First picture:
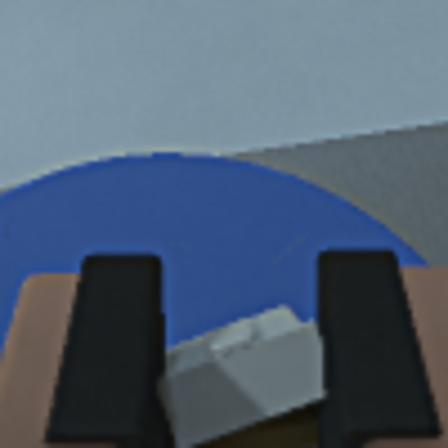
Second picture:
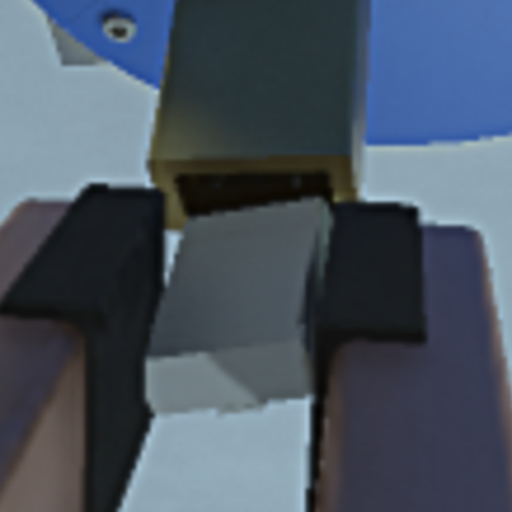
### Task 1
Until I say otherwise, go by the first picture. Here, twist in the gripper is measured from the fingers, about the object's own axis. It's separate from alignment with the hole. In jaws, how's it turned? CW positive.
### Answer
-18°

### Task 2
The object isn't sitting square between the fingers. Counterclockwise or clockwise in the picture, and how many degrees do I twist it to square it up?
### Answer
Clockwise, 18°

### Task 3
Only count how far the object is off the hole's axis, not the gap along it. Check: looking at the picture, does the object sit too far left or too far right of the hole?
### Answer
Too far left

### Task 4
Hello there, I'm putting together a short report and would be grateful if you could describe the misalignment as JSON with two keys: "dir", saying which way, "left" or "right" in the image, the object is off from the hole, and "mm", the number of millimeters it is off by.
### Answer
{"dir": "left", "mm": 0.9}

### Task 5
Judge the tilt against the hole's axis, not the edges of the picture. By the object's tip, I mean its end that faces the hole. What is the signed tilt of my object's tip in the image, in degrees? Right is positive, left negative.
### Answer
-5°

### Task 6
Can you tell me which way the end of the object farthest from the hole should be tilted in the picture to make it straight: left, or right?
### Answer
Left

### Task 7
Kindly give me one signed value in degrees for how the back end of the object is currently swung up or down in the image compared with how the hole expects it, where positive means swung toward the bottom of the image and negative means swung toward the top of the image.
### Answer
+13°

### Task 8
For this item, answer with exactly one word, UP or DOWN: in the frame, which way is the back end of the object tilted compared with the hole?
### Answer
DOWN

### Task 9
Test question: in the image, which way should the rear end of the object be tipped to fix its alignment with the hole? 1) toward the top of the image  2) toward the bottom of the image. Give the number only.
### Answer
1

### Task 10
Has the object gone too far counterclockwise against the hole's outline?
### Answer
Yes

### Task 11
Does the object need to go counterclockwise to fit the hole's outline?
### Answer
No

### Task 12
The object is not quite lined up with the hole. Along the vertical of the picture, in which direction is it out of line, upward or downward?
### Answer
Upward
